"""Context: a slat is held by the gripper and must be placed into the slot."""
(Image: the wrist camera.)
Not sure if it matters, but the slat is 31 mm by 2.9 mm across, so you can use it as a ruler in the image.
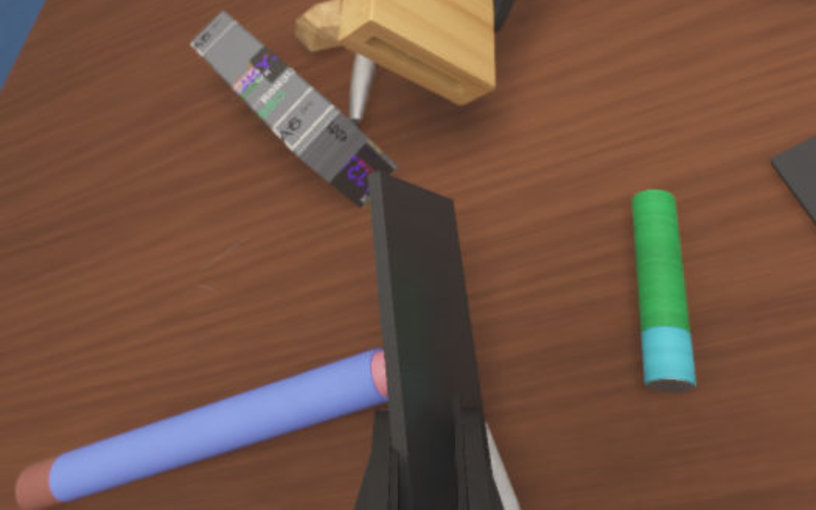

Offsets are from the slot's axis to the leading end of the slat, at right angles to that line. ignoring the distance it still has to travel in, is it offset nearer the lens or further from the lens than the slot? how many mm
nearer the lens, 2.2 mm
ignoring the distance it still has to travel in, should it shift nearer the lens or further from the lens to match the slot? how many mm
further from the lens, 2.2 mm
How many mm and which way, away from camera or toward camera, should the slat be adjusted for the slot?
2.2 mm away from the camera.
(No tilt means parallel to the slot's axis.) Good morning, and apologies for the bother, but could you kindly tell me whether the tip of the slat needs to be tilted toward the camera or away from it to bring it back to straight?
Away
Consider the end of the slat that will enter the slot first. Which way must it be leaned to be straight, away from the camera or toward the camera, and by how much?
Away from the camera, 6.9°
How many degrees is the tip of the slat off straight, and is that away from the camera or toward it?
6.9°, toward the camera
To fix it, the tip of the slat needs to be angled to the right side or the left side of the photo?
It needs to be angled to the right side.
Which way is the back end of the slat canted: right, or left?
It's canted right.
